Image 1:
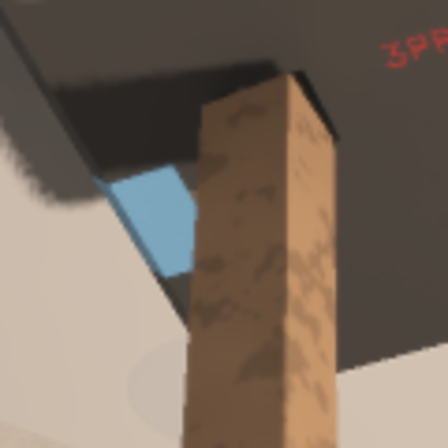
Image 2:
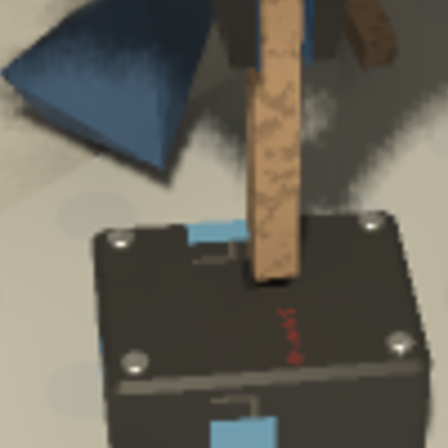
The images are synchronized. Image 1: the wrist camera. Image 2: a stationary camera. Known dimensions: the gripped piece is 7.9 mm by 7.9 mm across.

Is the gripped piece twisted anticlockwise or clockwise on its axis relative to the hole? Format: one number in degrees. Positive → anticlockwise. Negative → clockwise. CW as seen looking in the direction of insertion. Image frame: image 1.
4.7
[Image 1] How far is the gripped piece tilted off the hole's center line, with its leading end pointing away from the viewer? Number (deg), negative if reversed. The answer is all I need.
0.0
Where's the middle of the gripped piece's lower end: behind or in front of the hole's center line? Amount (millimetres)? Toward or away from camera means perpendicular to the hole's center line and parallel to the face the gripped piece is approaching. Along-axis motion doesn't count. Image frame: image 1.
in front, 1 mm
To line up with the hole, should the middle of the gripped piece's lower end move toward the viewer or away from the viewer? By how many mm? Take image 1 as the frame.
away, 1 mm
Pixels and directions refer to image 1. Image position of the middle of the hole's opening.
[275, 119]
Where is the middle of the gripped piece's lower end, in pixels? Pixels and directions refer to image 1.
[267, 120]
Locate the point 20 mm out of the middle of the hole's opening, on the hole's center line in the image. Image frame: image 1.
[272, 303]
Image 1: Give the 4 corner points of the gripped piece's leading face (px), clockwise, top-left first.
[202, 103], [289, 70], [333, 137], [247, 169]
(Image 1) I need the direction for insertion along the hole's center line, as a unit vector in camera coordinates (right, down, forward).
[0.02, -0.51, 0.86]
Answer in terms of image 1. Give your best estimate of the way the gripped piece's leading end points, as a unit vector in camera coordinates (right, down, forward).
[0.02, -0.51, 0.86]
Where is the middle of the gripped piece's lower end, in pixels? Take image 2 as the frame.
[272, 265]
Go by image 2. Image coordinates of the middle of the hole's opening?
[264, 272]
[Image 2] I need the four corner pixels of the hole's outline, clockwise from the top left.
[240, 260], [283, 257], [288, 285], [245, 288]
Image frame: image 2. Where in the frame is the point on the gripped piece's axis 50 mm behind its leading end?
[273, 37]
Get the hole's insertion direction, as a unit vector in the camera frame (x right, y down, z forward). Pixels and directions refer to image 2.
[-0.03, 0.68, 0.73]
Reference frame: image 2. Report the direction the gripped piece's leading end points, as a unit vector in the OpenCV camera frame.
[-0.03, 0.68, 0.73]
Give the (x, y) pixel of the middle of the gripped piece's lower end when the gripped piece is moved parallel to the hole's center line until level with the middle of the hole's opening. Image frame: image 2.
[272, 271]
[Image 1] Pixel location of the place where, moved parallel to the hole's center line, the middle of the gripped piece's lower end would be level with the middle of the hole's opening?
[268, 106]
